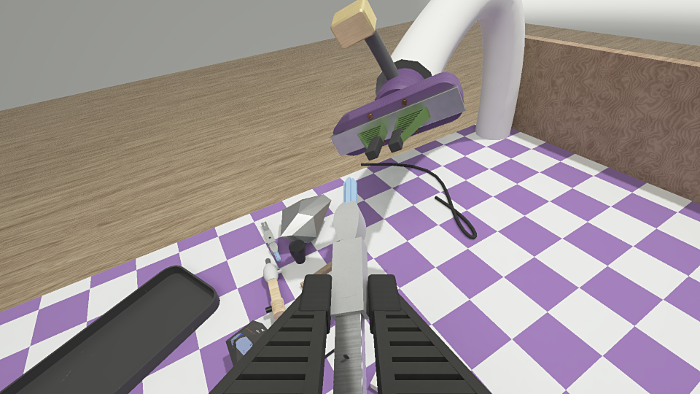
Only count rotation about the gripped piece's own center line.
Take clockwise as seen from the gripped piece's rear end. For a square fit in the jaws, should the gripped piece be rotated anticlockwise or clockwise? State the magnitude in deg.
clockwise, 19 deg
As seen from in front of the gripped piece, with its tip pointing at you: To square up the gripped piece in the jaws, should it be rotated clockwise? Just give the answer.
no
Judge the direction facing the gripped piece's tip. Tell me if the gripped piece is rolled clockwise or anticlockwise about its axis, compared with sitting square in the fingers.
clockwise
